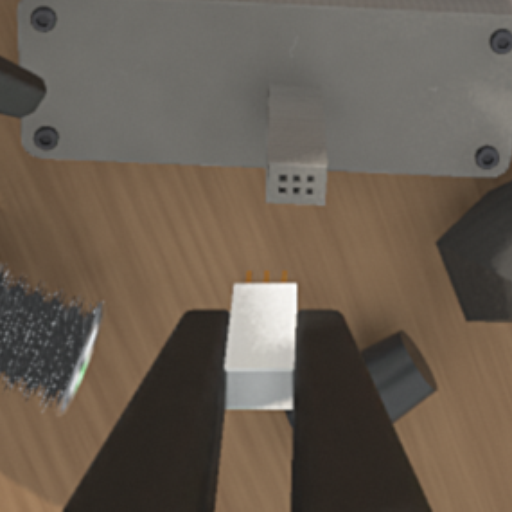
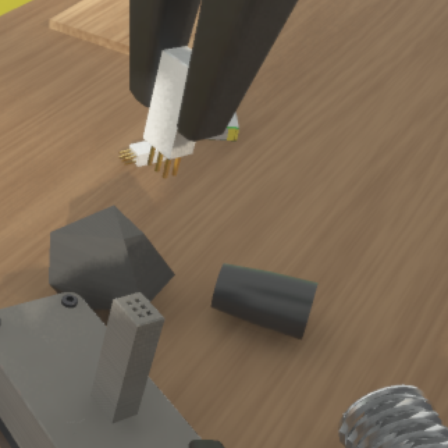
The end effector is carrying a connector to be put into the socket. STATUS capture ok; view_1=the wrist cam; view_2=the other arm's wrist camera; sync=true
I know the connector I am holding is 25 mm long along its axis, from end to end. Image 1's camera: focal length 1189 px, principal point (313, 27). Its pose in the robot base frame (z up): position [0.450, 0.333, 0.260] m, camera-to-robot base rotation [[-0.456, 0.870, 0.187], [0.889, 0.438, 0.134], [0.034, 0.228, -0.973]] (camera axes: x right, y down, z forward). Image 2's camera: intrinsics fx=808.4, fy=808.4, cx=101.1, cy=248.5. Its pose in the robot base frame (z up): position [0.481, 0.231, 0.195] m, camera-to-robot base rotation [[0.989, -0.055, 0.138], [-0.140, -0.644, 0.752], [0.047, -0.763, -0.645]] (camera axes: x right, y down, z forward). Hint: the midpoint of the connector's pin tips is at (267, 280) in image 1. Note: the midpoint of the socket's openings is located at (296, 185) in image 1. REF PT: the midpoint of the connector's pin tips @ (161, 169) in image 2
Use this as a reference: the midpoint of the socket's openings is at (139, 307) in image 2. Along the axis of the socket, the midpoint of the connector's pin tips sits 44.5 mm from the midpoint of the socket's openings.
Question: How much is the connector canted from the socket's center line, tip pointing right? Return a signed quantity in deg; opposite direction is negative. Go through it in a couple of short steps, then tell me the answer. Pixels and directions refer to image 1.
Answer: Tip at (267, 280)
20 mm back along its center line: (261, 364)
If it were straight, that would be at (265, 368)
The difference has a component of 4.0 px left
At about 7.75 px/mm, that's 4.0 / 7.75 = 0.5 mm
Its tail end leans asin(0.5 / 20) = 1° that way, so its tip points right
So: 1
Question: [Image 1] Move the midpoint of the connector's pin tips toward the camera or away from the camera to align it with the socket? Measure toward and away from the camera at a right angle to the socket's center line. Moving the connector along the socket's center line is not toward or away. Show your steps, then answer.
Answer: Image 1: tip at (267, 280), socket at (296, 185)
Image 2: tip at (161, 169), socket at (139, 307)
Let g be the gap along the axis, d the offset away from image 1's camera, and s the offset to the right in image 1
s ≈ -4.8 mm
In image 1 it looks 13.6 mm out along the axis: 0.49 g + 0.87 d + 0.02 s = 13.6
In image 2 it looks 28.7 mm out along the axis: 0.78 g + 0.46 d + 0.42 s = 28.7
Solving: g = 45.1 mm, d = -9.6 mm
So: away
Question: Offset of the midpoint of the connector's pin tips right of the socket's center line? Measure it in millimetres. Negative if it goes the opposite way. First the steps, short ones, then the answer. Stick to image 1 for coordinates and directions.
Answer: Tip at (267, 280), socket at (296, 185)
Gap along the axis ≈ 44.5 mm
Pushed straight in, it lands at (269, 139)
Its miss has a component of 26.5 px left
Scale that way ≈ 5.52 px/mm
Offset = 26.5 / 5.52 = 4.8 mm
So: -4.8
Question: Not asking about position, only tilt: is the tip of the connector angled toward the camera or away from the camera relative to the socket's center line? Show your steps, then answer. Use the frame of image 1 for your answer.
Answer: If it were straight, the connector would be seen about 34° from end-on
It's seen about 32° from end-on
Its tail end leans 34 - 32 = 2° toward the camera, so its tip points away from the camera
So: away
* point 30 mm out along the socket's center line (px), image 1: (298, 278)
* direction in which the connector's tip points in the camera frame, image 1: [0.00, -0.34, 0.94]
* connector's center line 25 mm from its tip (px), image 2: (188, 58)
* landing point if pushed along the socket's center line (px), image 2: (121, 330)
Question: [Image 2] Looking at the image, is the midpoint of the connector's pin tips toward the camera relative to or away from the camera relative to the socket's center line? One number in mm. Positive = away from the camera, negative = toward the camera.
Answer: -10.0
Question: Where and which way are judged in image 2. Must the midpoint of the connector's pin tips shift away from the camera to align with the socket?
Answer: yes
